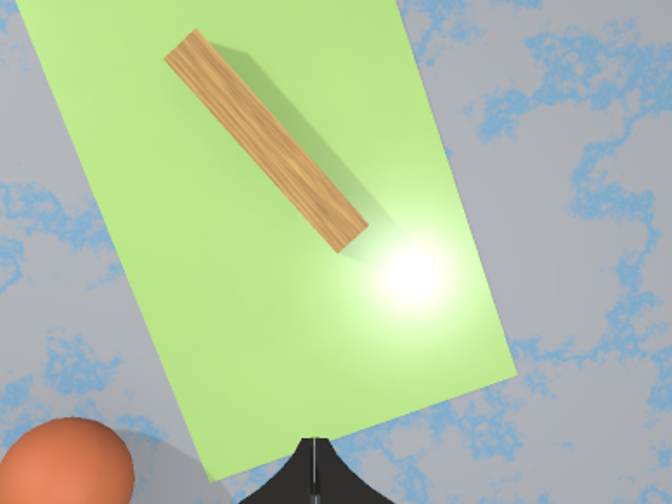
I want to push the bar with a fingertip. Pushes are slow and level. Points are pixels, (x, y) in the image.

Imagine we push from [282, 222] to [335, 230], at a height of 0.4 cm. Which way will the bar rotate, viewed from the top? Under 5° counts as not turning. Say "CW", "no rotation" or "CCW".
CCW
